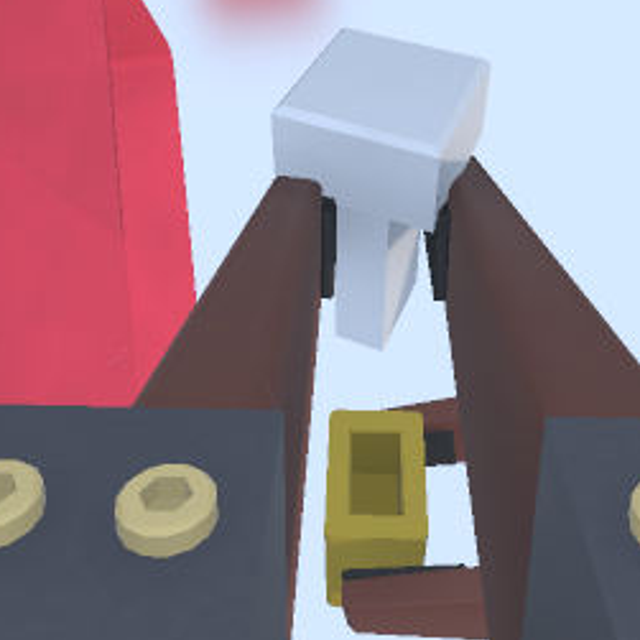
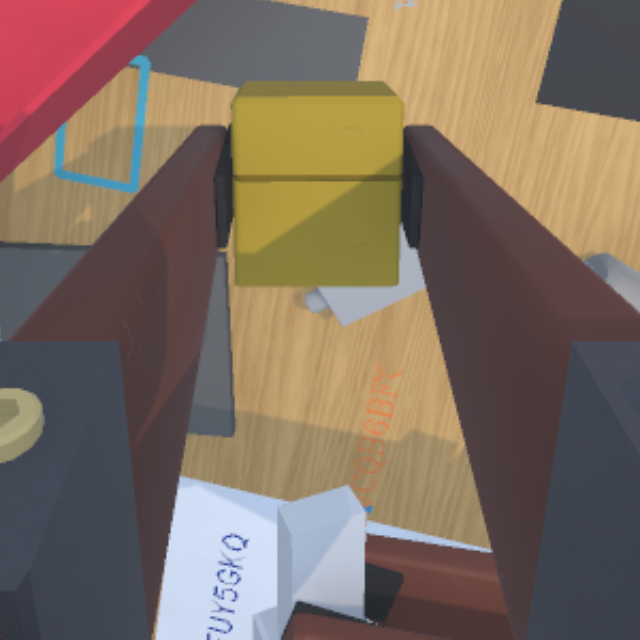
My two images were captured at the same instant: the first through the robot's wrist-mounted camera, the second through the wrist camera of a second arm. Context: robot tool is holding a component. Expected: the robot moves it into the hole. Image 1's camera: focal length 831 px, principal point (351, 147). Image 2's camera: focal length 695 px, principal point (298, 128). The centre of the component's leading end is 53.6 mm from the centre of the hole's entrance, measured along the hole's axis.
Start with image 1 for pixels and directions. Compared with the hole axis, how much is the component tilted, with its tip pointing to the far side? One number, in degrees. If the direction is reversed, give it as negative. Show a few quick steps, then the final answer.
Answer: If it were straight, the component would be seen about 40° from end-on
It's seen about 40° from end-on
Its rear end leans 40 - 40 = 0°
Answer: 0

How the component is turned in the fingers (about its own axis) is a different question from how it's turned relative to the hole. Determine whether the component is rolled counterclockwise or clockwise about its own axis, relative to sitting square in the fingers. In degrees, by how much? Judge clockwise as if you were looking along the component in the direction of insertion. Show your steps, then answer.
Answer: Across its tip, its midline runs from (354, 299) to (400, 314)
Square in the fingers, that would run from (352, 306) to (401, 307)
So it's rolled about 22° clockwise
Answer: clockwise, 22 degrees

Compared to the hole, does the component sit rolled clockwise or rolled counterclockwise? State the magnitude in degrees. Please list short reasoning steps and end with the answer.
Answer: Across its tip, its midline runs from (354, 299) to (400, 314)
Matched to the hole, that would run from (352, 306) to (401, 307)
So it's rolled about 22° clockwise
Answer: clockwise, 22 degrees

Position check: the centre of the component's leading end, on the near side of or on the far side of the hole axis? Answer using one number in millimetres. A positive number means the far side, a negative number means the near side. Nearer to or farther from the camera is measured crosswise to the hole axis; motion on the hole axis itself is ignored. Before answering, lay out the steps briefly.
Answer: Image 1: tip at (377, 307), hole at (376, 470)
Image 2: tip at (321, 508), hole at (315, 263)
Let g be the gap along the axis, d the offset away from image 1's camera, and s the offset to the right in image 1
s ≈ -1.1 mm
In image 1 it looks 25.3 mm out along the axis: 0.5 g + 0.87 d + 0.01 s = 25.3
In image 2 it looks 49.0 mm out along the axis: 0.92 g + 0.03 d + 0.39 s = 49.0
Solving: g = 53.8 mm, d = -1.8 mm
Answer: -1.8

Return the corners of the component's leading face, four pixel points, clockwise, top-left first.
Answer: (372, 267), (416, 281), (382, 351), (335, 335)

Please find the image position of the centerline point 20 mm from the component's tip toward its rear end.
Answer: (380, 220)

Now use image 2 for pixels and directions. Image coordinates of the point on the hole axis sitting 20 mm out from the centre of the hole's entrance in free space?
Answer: (314, 361)

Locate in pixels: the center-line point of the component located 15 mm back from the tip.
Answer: (320, 571)

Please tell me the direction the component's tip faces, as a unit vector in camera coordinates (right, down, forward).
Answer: [0.00, -0.98, -0.20]

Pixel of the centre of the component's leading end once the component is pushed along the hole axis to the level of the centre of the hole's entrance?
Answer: (322, 260)

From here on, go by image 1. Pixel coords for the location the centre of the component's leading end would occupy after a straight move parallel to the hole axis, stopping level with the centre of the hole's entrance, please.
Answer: (370, 476)
